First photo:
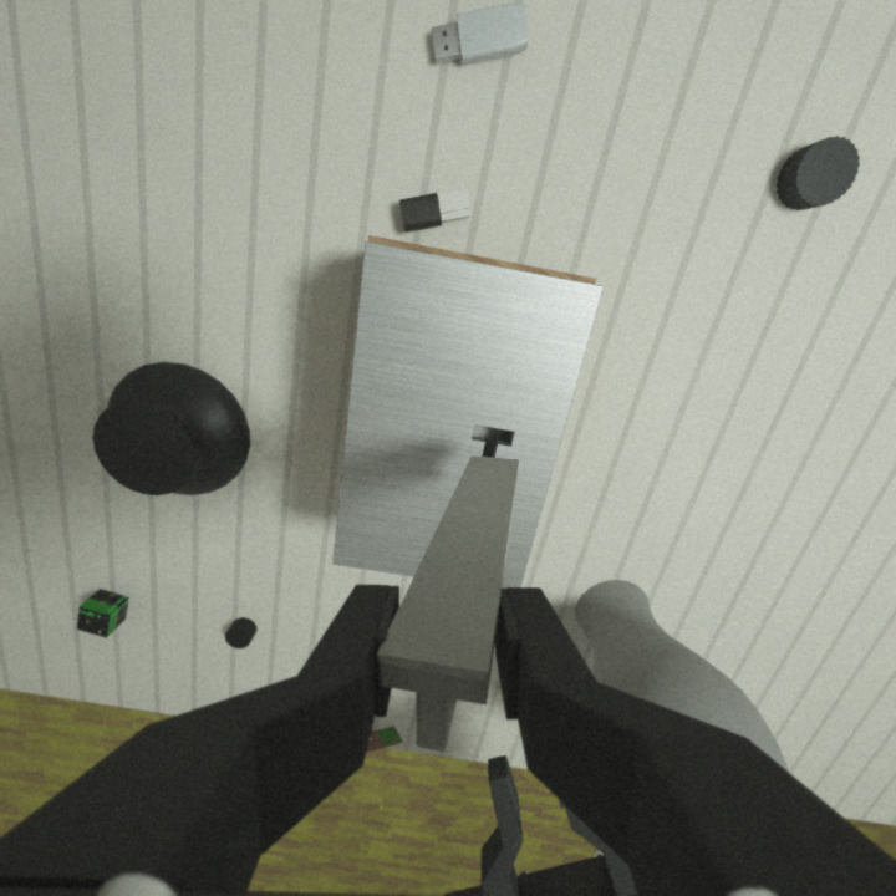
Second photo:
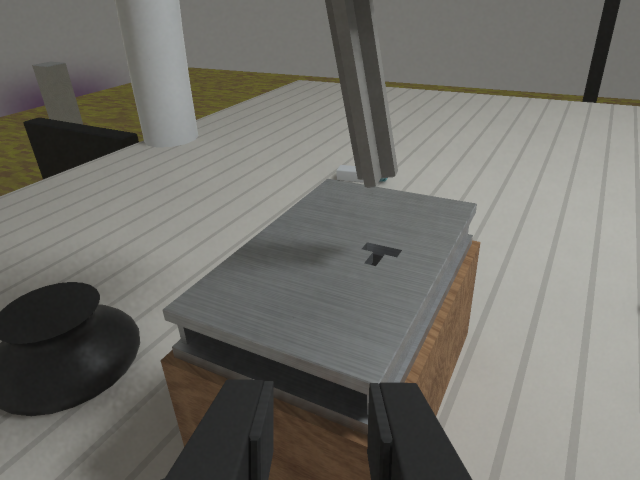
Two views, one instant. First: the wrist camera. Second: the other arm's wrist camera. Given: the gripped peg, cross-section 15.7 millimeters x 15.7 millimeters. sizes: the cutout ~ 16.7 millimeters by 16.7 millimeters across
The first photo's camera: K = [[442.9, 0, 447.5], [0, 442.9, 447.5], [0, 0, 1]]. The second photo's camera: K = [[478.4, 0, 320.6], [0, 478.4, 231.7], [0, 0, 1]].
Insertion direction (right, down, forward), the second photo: [0.04, 0.87, 0.49]

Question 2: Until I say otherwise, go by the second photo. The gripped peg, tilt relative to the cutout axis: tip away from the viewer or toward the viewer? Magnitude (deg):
4 degrees toward

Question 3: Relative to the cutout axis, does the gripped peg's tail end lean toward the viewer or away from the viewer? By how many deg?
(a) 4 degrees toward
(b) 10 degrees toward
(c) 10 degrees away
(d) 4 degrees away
d
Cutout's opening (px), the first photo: x=490, y=447

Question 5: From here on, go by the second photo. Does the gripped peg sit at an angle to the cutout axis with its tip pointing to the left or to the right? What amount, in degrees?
10 degrees right
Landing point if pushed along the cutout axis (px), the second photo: x=374, y=253
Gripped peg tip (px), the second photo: x=375, y=181
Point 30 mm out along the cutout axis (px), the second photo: x=378, y=191
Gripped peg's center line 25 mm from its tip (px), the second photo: x=364, y=119
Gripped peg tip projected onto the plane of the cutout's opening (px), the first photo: x=486, y=445
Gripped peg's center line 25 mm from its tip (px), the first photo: x=485, y=510
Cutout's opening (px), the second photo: x=377, y=255

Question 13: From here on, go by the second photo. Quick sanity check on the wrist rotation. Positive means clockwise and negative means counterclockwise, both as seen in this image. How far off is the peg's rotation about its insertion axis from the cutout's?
-9°

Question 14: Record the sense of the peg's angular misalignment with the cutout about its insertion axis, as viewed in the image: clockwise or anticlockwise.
anticlockwise
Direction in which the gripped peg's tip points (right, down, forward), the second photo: [0.20, 0.90, 0.39]
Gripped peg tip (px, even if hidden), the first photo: x=494, y=479
